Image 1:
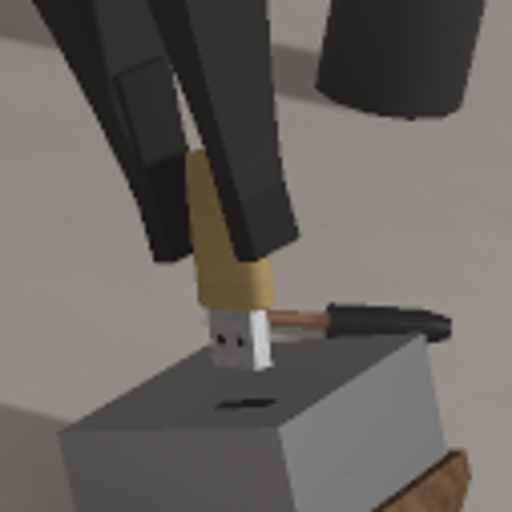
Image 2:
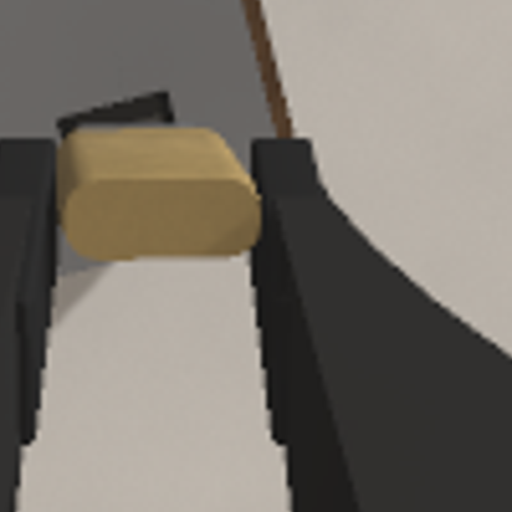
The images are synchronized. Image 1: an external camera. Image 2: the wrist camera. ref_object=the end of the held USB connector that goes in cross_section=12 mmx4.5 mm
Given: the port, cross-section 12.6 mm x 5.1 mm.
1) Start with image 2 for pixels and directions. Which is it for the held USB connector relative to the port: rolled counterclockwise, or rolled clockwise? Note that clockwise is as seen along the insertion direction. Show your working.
Across its tip, its midline runs from (78, 147) to (192, 145)
Matched to the port, that would run from (80, 162) to (190, 131)
So it's rolled about 15° clockwise
=> Clockwise
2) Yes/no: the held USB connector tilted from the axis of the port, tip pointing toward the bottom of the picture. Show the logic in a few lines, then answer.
Tip at (135, 146)
30 mm back along its center line: (153, 194)
If it were straight, that would be at (140, 228)
The difference has a component of 34.1 px toward the top of the picture
At about 10.63 px/mm, that's 34.1 / 10.63 = 3.2 mm
Its rear end leans asin(3.2 / 30) = 6° that way, so its tip points toward the bottom of the picture
=> Yes
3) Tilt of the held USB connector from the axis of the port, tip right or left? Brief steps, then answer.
Tip at (135, 146)
30 mm back along its center line: (153, 194)
If it were straight, that would be at (140, 228)
The difference has a component of 12.9 px right
At about 11.07 px/mm, that's 12.9 / 11.07 = 1.2 mm
Its rear end leans asin(1.2 / 30) = 2° that way, so its tip points left
=> Left
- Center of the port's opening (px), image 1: (245, 404)
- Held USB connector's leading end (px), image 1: (242, 366)
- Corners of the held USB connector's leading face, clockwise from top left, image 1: (212, 366), (229, 361), (272, 366), (255, 371)
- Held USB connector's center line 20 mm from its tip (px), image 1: (232, 266)
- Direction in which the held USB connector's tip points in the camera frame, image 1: [0.15, 0.96, 0.22]
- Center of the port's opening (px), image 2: (117, 126)
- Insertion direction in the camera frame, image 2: [-0.02, -0.28, 0.96]
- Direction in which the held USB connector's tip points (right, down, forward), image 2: [-0.06, -0.17, 0.98]
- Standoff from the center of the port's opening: 8.0 mm
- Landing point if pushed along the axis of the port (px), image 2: (134, 128)
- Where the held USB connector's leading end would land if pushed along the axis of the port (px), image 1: (250, 405)
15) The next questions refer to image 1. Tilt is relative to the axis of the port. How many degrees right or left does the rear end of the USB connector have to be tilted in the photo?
6° left.
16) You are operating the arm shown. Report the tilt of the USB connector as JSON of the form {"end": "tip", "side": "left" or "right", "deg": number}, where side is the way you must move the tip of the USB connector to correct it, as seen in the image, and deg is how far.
{"end": "tip", "side": "right", "deg": 6}
